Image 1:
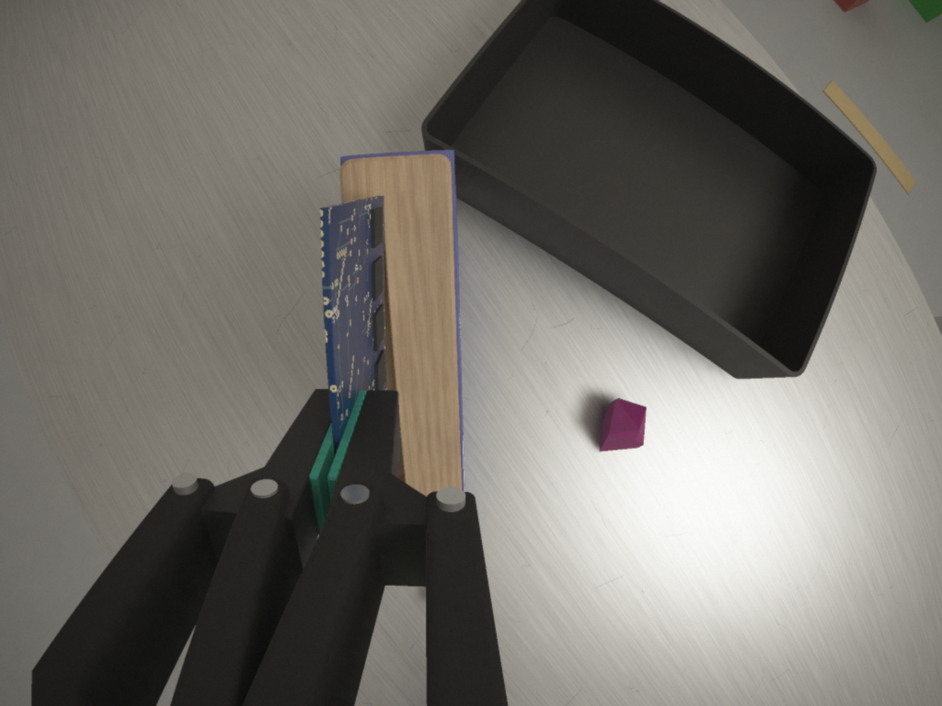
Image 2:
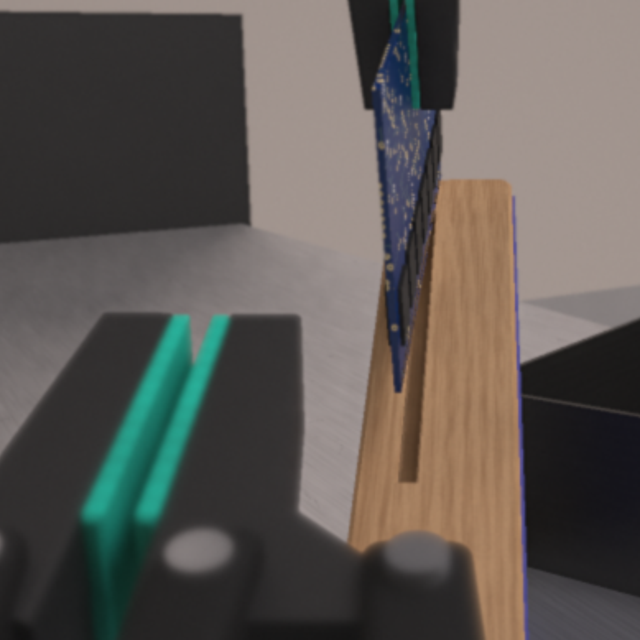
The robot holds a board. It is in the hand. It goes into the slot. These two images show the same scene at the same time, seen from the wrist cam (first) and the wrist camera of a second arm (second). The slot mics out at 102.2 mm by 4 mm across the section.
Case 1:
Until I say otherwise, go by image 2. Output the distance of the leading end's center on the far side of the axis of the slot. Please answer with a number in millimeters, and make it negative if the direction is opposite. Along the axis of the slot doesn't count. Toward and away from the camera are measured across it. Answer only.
8.6

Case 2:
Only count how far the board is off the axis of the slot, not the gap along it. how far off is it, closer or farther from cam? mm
farther, 8.6 mm

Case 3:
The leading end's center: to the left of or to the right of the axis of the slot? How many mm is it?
Right, 1.5 mm

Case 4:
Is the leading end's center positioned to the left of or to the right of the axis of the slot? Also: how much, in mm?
Right, 1.5 mm

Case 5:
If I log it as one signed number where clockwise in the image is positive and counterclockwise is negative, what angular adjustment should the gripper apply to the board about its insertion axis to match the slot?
-3°

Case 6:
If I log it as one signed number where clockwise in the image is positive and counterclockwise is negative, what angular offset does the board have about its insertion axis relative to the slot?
3°

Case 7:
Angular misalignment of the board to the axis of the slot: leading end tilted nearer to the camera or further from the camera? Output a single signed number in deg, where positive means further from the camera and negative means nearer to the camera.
-5

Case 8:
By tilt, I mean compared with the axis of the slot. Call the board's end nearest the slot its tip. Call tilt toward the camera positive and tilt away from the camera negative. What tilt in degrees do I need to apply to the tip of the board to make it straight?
-5°
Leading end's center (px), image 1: (383, 354)
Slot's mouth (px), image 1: (388, 364)
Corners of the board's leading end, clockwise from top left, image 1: (378, 204), (383, 204), (391, 481), (387, 481)
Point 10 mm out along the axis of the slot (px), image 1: (384, 377)
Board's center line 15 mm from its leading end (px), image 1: (376, 371)
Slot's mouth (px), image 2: (419, 327)
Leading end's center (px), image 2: (421, 268)
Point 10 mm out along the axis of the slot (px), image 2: (417, 295)
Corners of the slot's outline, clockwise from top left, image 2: (421, 213), (435, 213), (416, 479), (397, 479)
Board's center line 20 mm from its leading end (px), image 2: (417, 197)
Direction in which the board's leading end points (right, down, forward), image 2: [0.03, 0.87, 0.49]
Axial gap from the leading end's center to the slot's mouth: 11.4 mm
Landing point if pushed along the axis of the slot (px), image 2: (423, 305)
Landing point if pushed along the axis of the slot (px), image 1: (387, 341)

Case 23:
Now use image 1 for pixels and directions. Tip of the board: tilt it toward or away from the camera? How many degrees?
Toward, 4°
